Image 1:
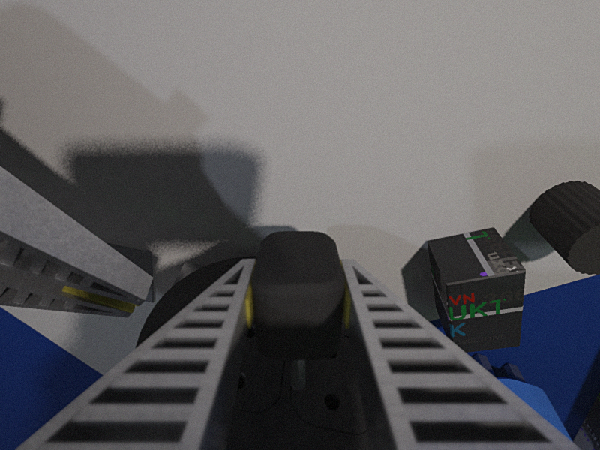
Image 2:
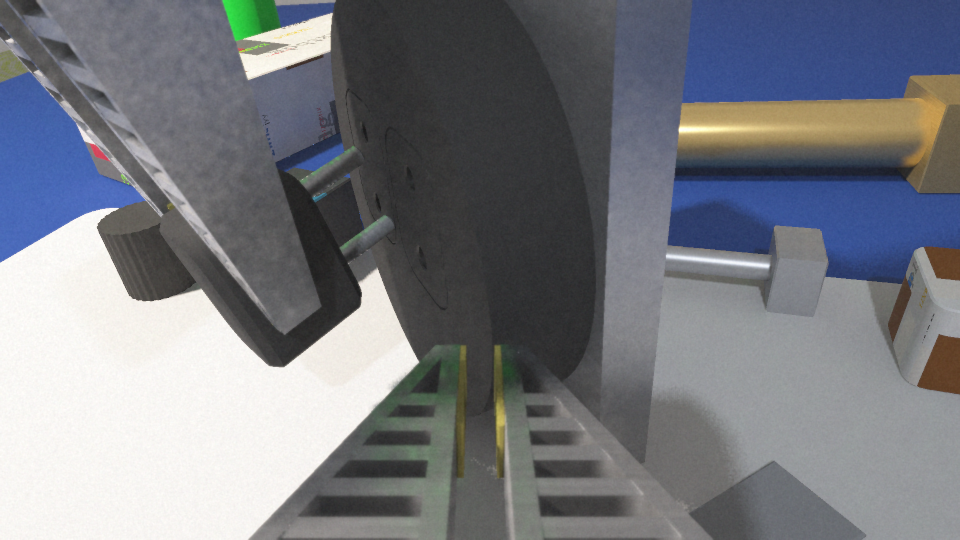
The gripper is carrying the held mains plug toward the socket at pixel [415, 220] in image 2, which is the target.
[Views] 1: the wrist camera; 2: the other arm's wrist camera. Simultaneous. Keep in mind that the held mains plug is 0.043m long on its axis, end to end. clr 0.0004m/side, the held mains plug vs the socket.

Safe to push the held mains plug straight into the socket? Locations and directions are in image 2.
Not yet. Tilt the held mains plug's rear end 19° up in the image and 10° away from the camera, pivoting on its leading end. Move the held mains plug 9 mm down in the image and 17 mm towards the camera. Then push it straight in.
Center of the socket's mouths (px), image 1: (243, 353)
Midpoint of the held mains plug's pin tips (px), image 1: (298, 362)
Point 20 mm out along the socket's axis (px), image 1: (256, 318)
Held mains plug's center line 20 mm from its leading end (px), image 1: (298, 315)
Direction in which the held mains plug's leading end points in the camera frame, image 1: [0.00, 0.92, 0.38]
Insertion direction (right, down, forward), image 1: [-0.29, 0.78, 0.56]
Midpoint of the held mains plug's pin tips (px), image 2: (375, 189)
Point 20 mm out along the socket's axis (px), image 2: (323, 246)
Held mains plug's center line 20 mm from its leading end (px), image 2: (306, 237)
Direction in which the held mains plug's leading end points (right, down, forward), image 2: [0.69, -0.59, 0.41]
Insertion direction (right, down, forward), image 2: [0.90, -0.30, 0.32]
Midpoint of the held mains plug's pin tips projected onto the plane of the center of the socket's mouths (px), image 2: (387, 186)
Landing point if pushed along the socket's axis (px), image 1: (295, 367)

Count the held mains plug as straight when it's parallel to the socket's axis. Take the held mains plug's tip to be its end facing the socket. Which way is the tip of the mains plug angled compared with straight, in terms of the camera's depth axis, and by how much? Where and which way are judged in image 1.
Toward the camera, 8°

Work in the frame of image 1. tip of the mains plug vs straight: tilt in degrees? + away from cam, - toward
-8°
